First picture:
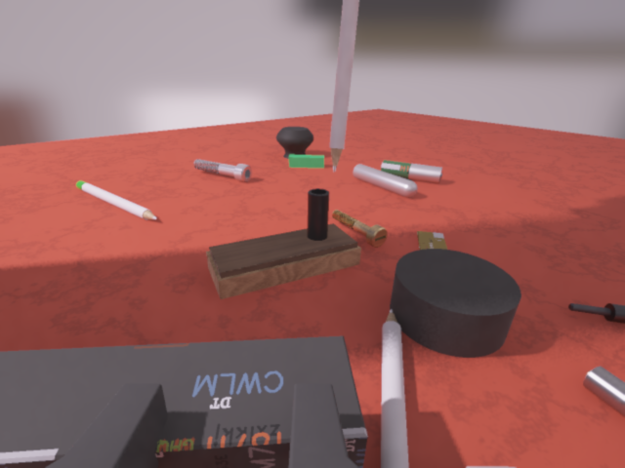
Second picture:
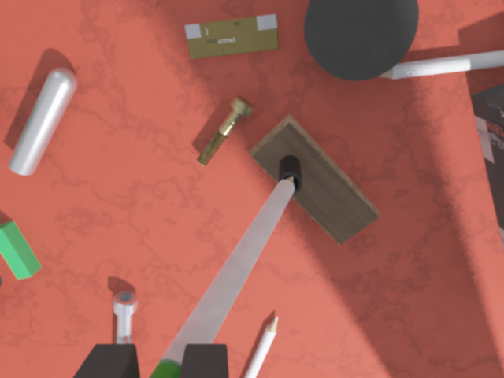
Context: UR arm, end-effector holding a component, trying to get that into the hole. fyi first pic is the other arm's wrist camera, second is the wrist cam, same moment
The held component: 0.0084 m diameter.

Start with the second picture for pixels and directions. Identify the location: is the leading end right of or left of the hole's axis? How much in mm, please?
right, 1.0 mm

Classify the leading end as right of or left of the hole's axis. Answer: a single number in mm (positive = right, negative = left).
1.0

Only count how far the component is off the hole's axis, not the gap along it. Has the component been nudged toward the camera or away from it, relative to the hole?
Toward it

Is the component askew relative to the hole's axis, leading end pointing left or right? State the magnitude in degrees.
right, 13.5 degrees
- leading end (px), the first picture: (334, 172)
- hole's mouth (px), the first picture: (318, 191)
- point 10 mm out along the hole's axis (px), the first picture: (319, 175)
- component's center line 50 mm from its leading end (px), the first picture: (343, 79)
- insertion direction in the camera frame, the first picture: [-0.02, 0.89, 0.45]
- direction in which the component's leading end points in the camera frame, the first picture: [-0.08, 0.97, 0.23]
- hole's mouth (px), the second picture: (290, 183)
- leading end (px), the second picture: (292, 177)
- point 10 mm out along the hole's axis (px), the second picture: (290, 191)
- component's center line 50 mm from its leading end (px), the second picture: (263, 225)
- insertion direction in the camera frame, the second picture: [0.09, -0.38, 0.92]
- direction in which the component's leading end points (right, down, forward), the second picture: [0.32, -0.38, 0.87]
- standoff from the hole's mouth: 13.3 mm
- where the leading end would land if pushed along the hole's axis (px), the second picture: (291, 168)
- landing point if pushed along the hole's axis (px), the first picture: (333, 193)

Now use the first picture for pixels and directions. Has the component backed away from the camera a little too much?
No
